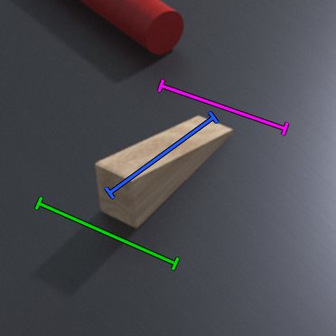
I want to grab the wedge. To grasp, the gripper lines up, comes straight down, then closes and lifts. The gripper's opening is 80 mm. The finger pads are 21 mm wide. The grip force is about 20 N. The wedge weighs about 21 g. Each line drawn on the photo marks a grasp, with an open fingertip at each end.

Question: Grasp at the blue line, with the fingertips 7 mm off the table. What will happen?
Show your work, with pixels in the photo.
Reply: Open fingertips: [109, 193] and [213, 117]
Way in: a finger hits the wedge at [109, 170].
Answer: A finger hits the wedge on the way in.
